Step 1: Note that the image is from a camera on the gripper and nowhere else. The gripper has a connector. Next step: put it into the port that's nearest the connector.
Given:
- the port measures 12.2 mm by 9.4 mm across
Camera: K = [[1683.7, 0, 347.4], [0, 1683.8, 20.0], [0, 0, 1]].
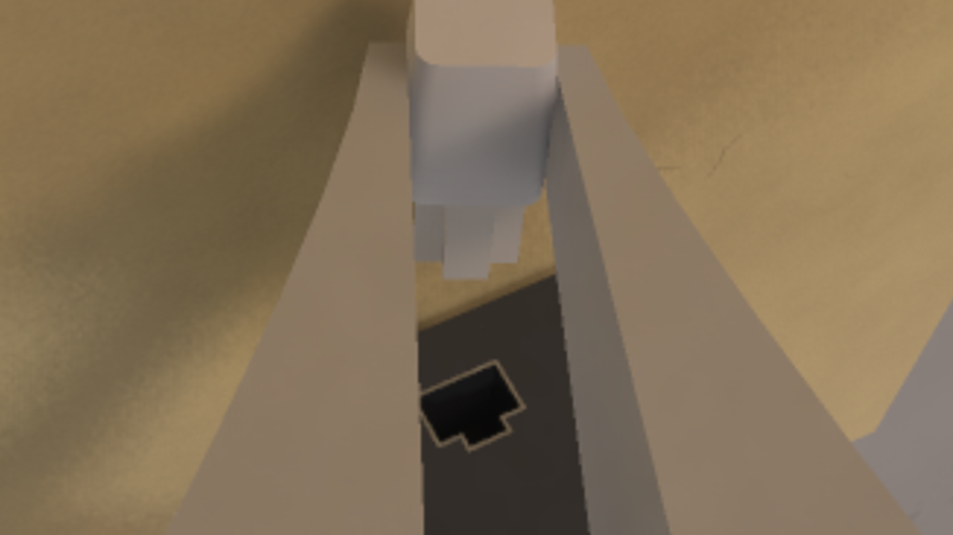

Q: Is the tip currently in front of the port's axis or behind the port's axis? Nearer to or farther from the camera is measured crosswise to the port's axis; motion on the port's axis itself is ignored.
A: in front
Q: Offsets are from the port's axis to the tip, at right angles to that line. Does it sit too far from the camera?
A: No.
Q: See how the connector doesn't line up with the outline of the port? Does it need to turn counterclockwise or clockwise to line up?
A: counterclockwise
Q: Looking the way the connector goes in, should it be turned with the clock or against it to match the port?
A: Against it
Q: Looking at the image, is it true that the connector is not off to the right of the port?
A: Yes
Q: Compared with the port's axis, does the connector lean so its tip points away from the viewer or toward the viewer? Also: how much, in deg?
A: 0.0°
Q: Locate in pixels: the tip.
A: (463, 238)
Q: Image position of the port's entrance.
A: (468, 402)
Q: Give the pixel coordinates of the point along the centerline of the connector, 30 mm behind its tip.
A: (480, 68)
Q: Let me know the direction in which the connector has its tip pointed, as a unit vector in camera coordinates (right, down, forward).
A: [0.00, 0.66, 0.75]
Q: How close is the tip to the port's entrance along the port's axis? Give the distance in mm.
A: 44.6 mm
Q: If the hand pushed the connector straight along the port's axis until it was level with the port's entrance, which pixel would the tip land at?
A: (446, 427)
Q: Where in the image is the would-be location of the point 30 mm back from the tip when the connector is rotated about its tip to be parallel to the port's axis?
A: (480, 68)
